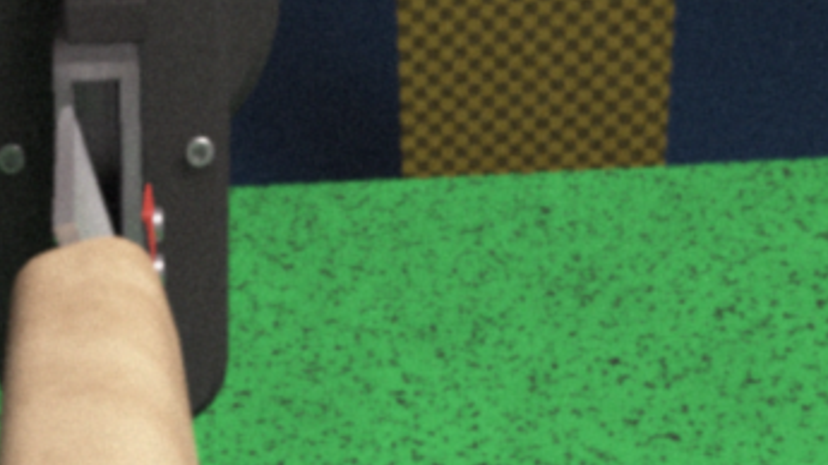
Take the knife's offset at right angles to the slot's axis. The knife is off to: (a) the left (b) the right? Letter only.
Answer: a

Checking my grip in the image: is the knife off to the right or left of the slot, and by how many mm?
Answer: Left, 1 mm

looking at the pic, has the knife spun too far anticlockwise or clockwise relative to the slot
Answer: anticlockwise

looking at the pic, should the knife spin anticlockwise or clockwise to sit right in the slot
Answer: clockwise

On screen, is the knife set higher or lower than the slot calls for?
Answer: higher

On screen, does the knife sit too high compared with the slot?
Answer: Yes

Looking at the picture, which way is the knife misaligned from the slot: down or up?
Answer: Up
